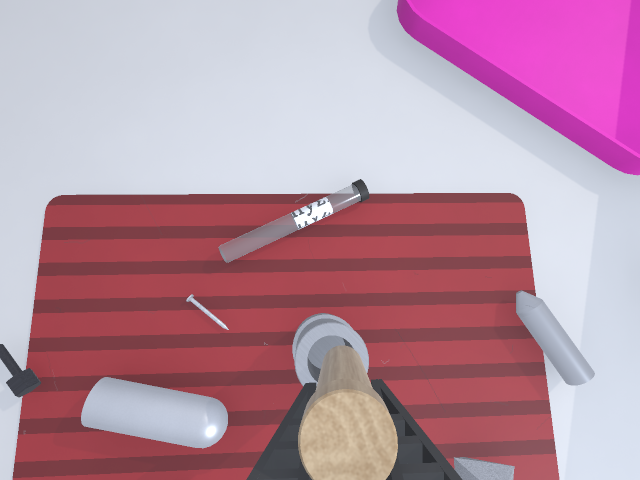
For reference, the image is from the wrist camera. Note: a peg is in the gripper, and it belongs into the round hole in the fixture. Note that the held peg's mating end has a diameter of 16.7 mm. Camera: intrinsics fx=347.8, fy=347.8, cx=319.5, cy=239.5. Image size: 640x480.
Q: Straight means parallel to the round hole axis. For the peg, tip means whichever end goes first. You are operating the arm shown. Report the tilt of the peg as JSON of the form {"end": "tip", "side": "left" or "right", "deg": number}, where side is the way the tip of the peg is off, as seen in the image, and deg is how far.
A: {"end": "tip", "side": "right", "deg": 6}

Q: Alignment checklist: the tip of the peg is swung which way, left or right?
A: right

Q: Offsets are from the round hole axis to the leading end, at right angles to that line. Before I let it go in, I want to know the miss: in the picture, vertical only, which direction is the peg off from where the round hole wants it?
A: Down

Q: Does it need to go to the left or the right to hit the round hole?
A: left

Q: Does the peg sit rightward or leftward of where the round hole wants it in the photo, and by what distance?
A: Rightward, 4 mm

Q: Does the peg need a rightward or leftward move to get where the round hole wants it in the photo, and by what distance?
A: Leftward, 4 mm
